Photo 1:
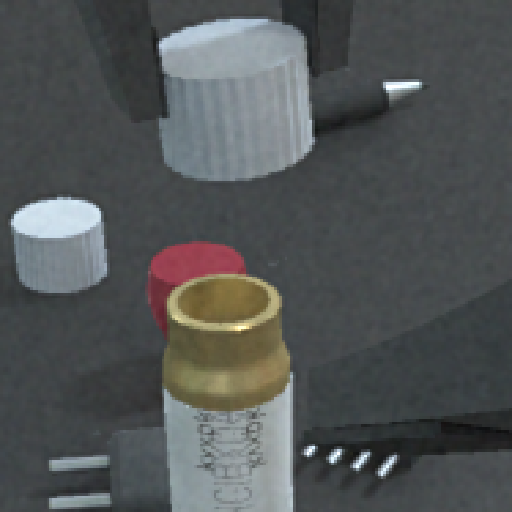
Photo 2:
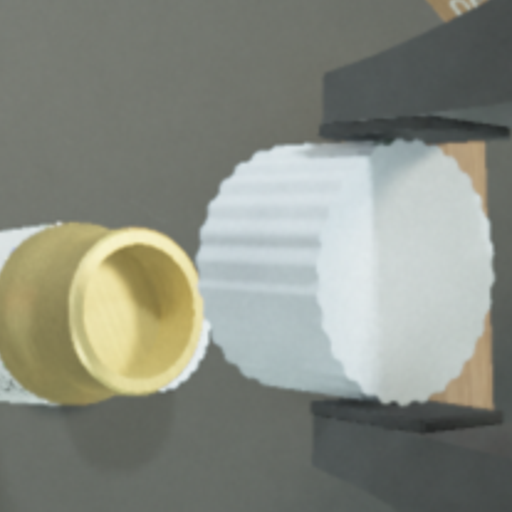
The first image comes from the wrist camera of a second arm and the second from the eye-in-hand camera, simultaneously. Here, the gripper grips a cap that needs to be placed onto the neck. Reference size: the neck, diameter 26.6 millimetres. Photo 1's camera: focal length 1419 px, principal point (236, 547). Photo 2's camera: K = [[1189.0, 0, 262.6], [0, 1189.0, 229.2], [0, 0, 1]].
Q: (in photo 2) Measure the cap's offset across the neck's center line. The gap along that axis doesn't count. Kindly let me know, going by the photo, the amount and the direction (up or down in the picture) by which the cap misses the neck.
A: Up, 5.3 mm

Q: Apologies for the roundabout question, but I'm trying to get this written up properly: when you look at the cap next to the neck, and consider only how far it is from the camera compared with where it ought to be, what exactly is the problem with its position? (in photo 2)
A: It's too close to the camera

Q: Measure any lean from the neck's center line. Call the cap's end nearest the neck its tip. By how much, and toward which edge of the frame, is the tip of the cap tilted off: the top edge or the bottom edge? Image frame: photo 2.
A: 4.7° toward the top edge

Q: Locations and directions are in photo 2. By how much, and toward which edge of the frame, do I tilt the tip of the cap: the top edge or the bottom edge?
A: 4.7° toward the bottom edge

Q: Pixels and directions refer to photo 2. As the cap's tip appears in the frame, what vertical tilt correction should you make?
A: Tip tilted down
